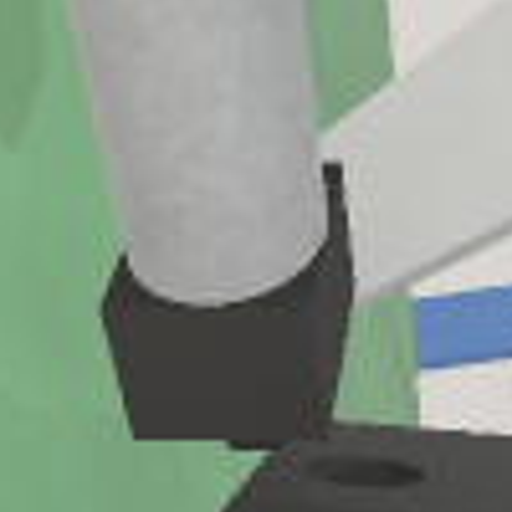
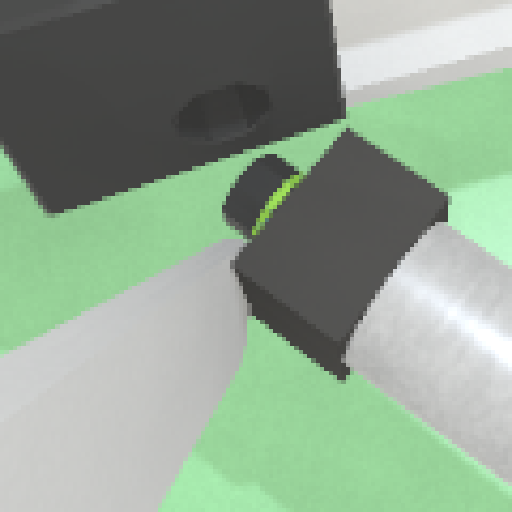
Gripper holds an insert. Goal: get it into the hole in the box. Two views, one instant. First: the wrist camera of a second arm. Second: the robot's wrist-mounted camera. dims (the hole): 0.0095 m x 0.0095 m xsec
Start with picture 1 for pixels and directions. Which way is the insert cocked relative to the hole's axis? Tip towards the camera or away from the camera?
Away

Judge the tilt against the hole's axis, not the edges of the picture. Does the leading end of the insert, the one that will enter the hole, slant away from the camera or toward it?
away

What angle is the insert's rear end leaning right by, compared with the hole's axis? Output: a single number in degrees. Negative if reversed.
-8.9

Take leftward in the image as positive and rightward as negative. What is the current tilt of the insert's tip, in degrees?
-8.9°

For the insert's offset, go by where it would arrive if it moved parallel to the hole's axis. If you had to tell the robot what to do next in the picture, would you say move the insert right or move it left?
I'd say move it right.

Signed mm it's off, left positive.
9 mm

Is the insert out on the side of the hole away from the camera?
Yes
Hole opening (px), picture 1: (364, 471)
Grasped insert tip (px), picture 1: (261, 417)
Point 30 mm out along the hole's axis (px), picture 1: (390, 115)
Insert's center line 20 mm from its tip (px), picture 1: (227, 228)
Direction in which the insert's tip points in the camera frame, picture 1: [0.05, 0.81, 0.58]
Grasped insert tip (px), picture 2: (247, 185)
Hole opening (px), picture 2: (224, 114)
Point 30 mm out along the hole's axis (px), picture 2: (309, 389)
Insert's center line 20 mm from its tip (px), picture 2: (397, 292)
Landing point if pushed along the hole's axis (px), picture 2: (238, 156)
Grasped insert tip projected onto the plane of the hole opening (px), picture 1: (258, 462)
